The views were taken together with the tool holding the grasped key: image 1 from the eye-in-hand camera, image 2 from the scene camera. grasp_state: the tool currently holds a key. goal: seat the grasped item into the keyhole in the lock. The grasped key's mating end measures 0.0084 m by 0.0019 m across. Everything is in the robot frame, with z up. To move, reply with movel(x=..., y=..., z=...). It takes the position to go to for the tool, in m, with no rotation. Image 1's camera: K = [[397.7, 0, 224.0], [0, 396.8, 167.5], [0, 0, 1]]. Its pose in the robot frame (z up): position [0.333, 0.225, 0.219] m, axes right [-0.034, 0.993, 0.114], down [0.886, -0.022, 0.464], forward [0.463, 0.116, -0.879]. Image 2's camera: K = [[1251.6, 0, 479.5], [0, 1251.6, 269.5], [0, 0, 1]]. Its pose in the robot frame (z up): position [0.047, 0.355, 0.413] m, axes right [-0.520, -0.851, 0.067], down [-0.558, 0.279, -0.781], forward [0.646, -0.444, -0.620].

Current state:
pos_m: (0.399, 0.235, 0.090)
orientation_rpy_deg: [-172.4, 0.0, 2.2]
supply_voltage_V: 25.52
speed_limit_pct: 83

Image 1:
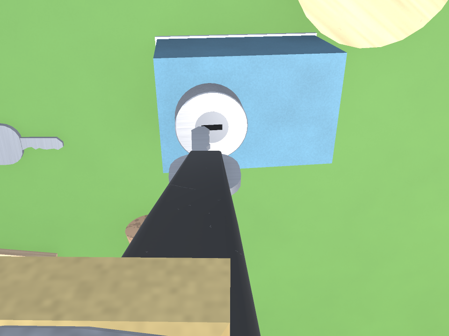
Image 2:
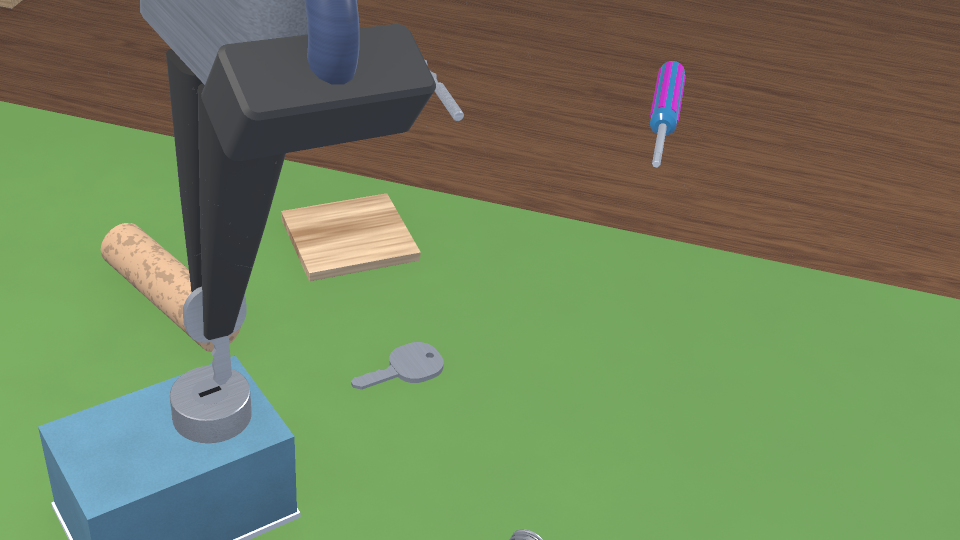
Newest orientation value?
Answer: [-172.4, 0.0, 2.2]

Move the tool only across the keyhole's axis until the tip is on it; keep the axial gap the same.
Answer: movel(x=0.400, y=0.240, z=0.090)

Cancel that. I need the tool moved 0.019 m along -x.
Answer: movel(x=0.380, y=0.235, z=0.090)
